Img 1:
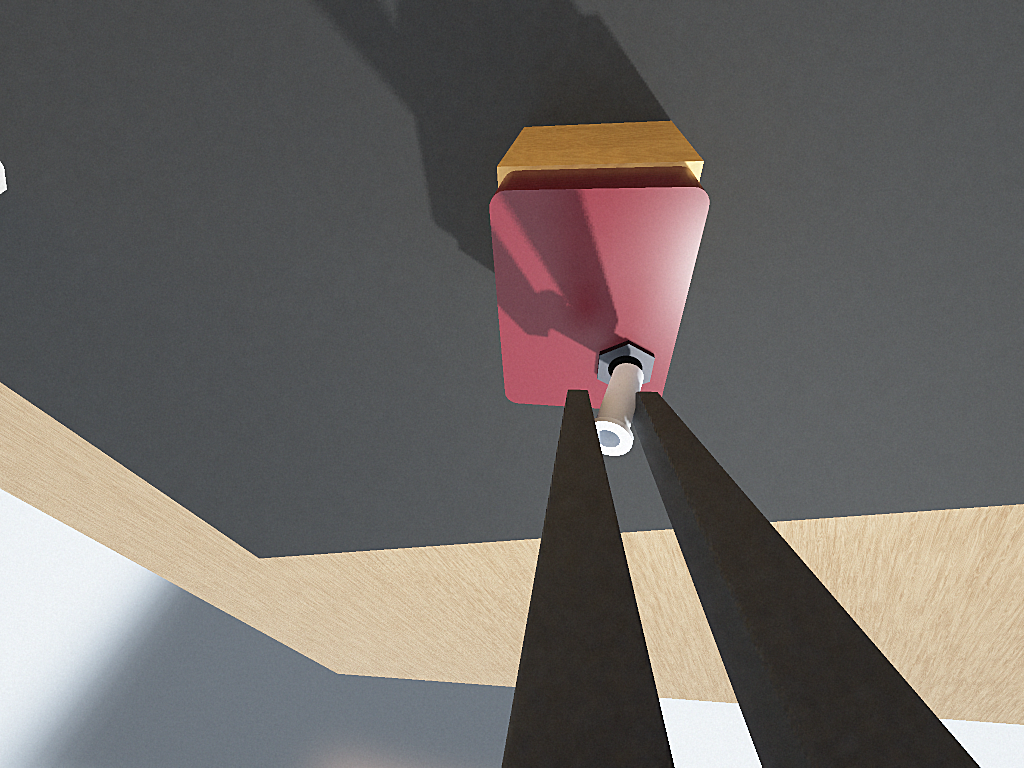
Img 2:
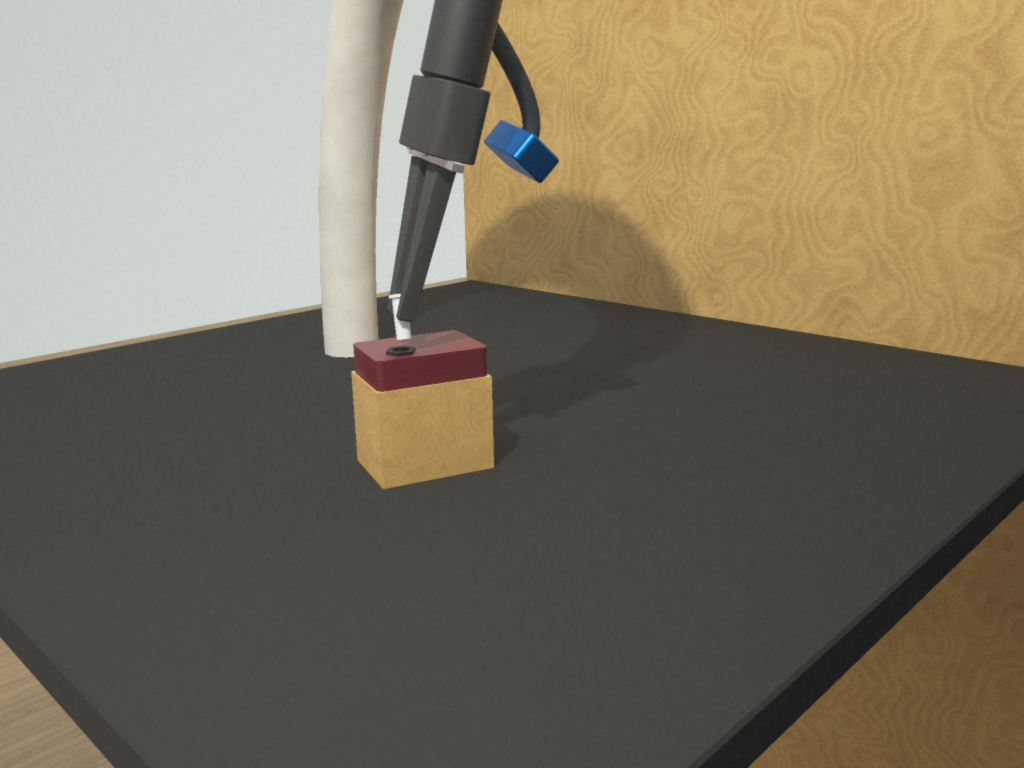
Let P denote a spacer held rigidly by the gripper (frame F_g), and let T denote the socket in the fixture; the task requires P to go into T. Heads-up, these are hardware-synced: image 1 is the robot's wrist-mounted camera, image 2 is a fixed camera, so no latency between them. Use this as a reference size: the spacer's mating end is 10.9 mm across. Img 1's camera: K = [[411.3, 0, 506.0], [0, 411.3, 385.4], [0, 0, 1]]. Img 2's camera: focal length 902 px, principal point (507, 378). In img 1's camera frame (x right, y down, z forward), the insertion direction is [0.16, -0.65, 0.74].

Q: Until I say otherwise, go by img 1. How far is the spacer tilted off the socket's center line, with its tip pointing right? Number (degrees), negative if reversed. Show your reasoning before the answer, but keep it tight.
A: Tip at (628, 375)
30 mm back along its center line: (609, 432)
If it were straight, that would be at (634, 436)
The difference has a component of 23.6 px left
At about 3.32 px/mm, that's 23.6 / 3.32 = 7.1 mm
Its rear end leans asin(7.1 / 30) = 14° that way, so its tip points right
=> 14
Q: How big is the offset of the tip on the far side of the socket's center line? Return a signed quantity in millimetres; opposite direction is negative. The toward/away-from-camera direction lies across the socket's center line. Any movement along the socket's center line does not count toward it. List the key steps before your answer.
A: Img 1: tip at (628, 375), socket at (625, 368)
Img 2: tip at (404, 339), socket at (400, 349)
Let g be the gap along the axis, d the offset away from img 1's camera, and s the offset to the right in img 1
s ≈ 0.9 mm
In img 1 it looks 2.5 mm out along the axis: 0.62 g + 0.78 d = 2.5
In img 2 it looks 7.5 mm out along the axis: 0.97 g - 0.12 d - 0.21 s = 7.5
Solving: g = 7.6 mm, d = -2.8 mm
=> -2.8
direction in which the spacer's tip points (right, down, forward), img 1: [0.39, -0.61, 0.69]
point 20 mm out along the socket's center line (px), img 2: (399, 323)
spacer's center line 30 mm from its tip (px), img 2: (399, 298)
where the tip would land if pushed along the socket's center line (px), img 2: (404, 348)
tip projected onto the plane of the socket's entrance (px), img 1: (626, 362)
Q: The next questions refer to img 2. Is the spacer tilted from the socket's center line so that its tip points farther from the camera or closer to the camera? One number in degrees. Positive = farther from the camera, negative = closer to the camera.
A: -13
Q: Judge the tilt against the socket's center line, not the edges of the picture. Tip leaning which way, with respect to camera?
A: Toward the camera.
